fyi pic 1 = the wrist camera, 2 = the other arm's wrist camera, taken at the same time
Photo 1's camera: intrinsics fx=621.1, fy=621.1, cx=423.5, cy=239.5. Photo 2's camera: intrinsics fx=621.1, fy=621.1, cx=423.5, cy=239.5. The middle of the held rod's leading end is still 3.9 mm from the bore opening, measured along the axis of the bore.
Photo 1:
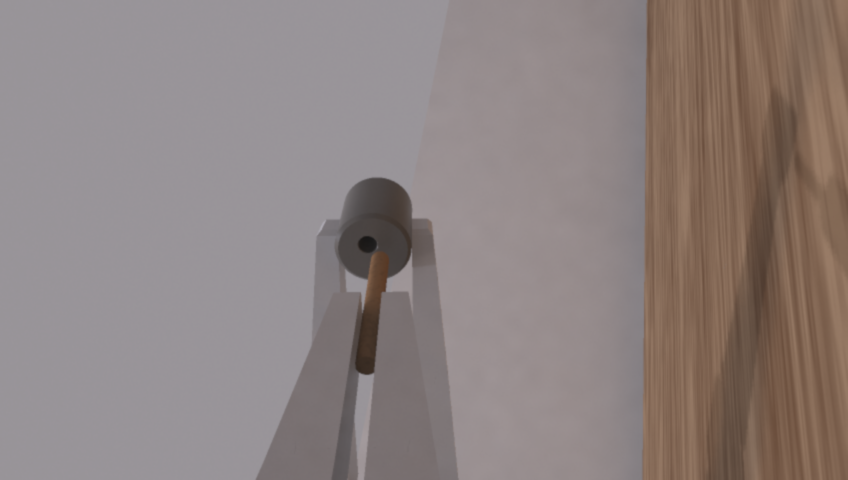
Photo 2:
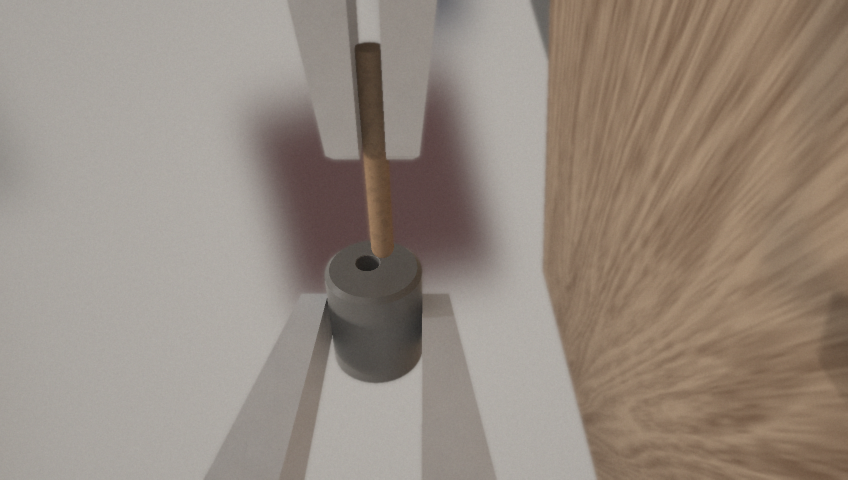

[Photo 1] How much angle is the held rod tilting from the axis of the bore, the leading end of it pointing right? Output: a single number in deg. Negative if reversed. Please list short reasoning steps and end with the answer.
Leading end at [380, 255]
50 mm back along its center line: [367, 359]
If it were straight, that would be at [370, 359]
The difference has a component of 2.9 px left
At about 4.19 px/mm, that's 2.9 / 4.19 = 0.7 mm
Its tail end leans asin(0.7 / 50) = 1° that way, so its leading end points right
Answer: 1

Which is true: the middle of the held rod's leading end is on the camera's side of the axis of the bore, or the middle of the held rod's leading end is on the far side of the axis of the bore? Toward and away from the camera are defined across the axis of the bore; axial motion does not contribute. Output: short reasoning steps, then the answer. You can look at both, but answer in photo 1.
Photo 1: leading end at [380, 255], bore at [367, 244]
Photo 2: leading end at [383, 255], bore at [367, 262]
Let g be the gap along the axis, d the offset away from photo 1's camera, and s the offset to the right in photo 1
s ≈ 4.4 mm
In photo 1 it looks 2.8 mm out along the axis: 0.49 g + 0.87 d - 0.02 s = 2.8
In photo 2 it looks 1.5 mm out along the axis: 0.76 g - 0.62 d - 0.17 s = 1.5
Solving: g = 3.9 mm, d = 1.1 mm
Answer: Far side
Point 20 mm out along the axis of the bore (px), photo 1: [363, 278]
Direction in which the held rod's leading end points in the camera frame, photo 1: [0.00, -0.47, 0.88]
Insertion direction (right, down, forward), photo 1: [-0.01, -0.47, 0.88]
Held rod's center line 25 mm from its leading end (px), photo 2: [376, 168]
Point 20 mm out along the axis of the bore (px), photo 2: [362, 196]
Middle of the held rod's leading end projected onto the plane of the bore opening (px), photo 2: [383, 267]
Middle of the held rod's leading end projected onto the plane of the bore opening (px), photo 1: [381, 249]
